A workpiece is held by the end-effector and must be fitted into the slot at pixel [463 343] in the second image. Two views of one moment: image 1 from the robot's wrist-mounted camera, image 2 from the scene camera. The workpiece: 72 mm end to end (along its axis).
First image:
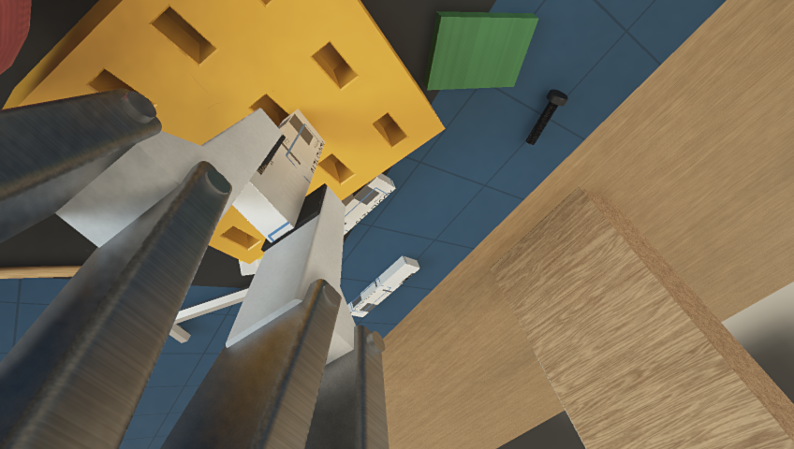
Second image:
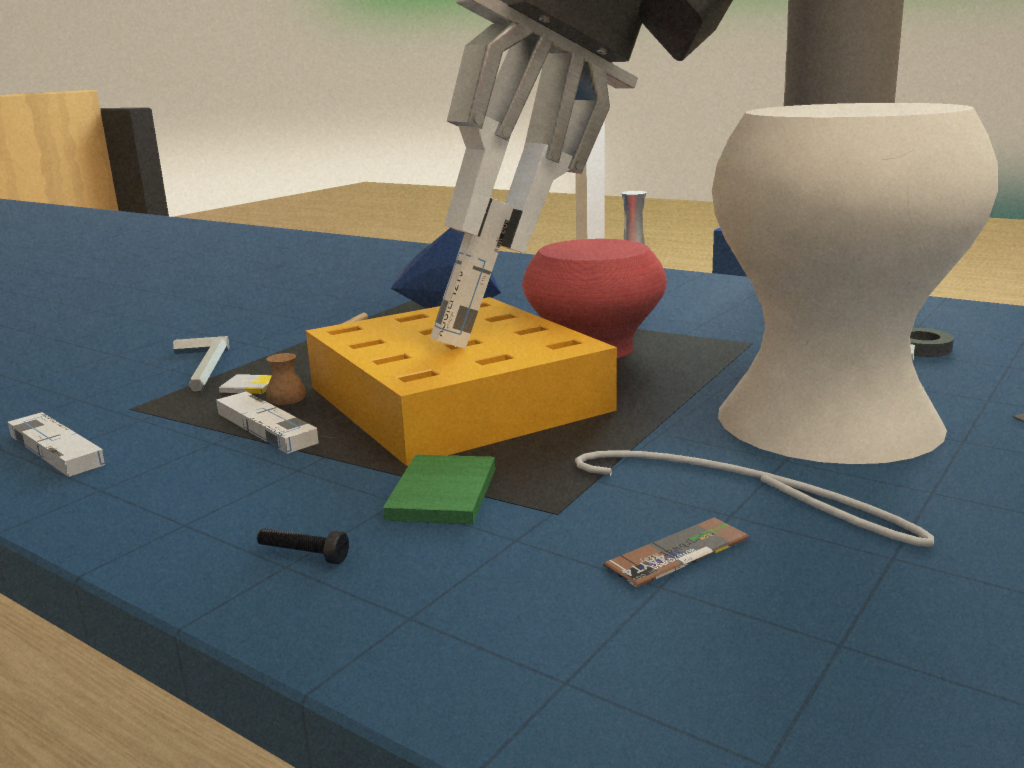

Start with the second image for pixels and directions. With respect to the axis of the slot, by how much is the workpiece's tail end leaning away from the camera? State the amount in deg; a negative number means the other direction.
12
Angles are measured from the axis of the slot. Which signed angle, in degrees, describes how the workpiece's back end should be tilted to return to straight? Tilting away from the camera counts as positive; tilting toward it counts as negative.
-12°
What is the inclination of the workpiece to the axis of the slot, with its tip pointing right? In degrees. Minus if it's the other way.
-22
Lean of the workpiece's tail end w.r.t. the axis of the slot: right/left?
right
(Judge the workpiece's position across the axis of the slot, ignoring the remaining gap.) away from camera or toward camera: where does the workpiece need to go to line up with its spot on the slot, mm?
away from camera, 9.2 mm
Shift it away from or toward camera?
Away
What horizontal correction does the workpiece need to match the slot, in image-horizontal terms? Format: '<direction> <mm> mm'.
right 7.8 mm
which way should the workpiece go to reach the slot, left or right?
right
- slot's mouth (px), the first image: (274, 115)
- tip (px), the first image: (304, 131)
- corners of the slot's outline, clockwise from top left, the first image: (250, 108), (266, 94), (297, 123), (282, 135)
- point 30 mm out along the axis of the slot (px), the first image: (283, 164)
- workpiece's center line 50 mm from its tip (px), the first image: (278, 178)
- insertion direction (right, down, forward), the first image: [-0.29, -0.73, 0.62]
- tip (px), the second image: (447, 343)
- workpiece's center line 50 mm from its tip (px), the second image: (480, 245)
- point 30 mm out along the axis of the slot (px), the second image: (460, 285)
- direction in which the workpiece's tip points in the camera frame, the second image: [-0.33, 0.94, 0.11]
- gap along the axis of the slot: 3.6 mm
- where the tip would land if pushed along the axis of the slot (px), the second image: (448, 350)
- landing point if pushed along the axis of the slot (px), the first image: (303, 126)
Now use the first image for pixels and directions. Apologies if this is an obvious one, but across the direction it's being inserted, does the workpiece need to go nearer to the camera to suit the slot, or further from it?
nearer
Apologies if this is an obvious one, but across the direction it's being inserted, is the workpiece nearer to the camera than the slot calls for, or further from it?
further
